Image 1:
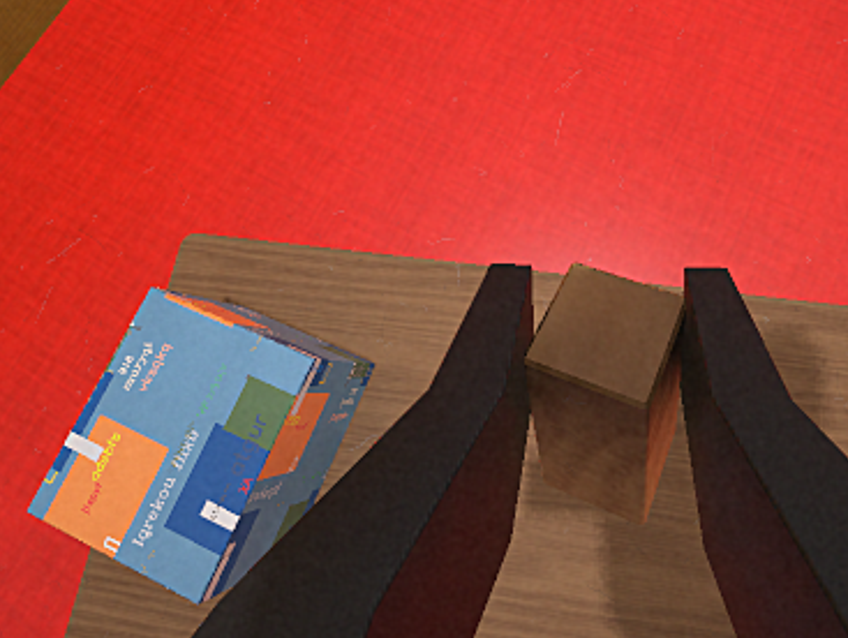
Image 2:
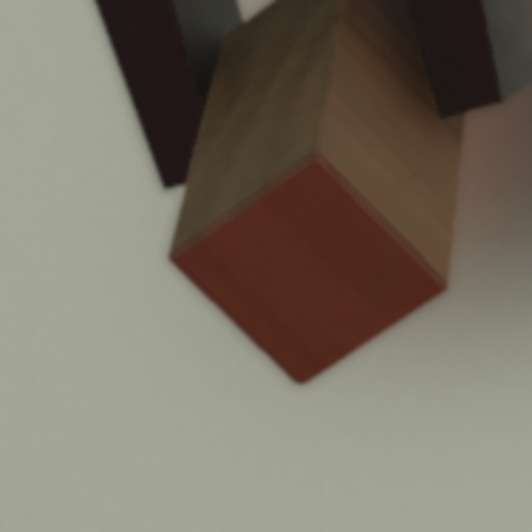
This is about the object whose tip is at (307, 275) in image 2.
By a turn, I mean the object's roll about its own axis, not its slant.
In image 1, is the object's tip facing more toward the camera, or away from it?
away

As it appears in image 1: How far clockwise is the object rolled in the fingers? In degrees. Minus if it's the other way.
20.9

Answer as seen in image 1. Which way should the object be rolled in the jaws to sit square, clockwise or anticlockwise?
anticlockwise
